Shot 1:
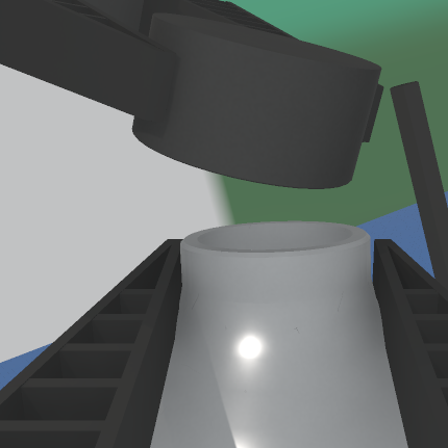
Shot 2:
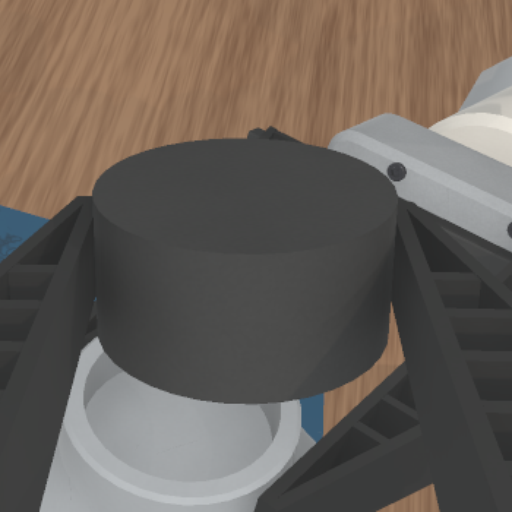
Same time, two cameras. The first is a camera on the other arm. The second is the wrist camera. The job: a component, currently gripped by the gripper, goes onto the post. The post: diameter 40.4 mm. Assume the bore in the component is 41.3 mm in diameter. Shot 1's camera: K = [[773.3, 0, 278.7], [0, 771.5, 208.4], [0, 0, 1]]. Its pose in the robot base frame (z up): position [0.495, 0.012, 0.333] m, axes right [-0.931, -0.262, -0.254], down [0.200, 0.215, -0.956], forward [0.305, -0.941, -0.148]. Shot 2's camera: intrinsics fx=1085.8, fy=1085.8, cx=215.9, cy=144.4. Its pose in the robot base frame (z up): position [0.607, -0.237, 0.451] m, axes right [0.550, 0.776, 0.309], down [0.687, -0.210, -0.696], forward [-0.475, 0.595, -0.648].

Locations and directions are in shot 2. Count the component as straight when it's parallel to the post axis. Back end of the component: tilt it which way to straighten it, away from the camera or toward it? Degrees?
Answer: Toward the camera, 15.1°

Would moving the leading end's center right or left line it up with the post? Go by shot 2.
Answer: Left

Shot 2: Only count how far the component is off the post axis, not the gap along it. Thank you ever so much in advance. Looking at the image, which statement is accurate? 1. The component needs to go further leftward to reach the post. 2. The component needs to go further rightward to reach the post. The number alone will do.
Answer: 1

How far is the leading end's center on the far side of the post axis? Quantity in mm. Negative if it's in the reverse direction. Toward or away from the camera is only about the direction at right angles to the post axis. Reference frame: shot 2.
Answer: 1.2

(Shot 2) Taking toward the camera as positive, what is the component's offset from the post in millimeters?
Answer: -1.2 mm

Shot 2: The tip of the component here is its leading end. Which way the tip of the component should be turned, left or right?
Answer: It should be turned to the left.

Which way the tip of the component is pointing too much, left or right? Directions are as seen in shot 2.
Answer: It points too much to the right.
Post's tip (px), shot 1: x=275, y=235
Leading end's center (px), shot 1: x=243, y=151
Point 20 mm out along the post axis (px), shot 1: x=271, y=141
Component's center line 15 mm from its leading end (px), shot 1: x=259, y=80
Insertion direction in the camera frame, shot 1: [0.04, 0.99, 0.13]
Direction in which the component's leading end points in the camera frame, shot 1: [-0.23, 0.93, 0.28]
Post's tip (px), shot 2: x=183, y=398
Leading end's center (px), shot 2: x=242, y=323
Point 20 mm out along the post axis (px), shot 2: x=197, y=312
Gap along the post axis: 18.2 mm
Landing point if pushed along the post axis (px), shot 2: x=226, y=401
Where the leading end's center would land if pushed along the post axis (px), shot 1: x=247, y=239

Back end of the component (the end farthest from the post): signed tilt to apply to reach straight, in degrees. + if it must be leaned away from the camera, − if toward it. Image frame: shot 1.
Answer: 9.3°

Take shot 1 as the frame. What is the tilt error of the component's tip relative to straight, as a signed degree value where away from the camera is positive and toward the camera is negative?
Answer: +9.3°

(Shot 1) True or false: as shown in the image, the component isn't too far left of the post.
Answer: False

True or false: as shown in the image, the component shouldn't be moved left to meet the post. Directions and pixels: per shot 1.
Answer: True
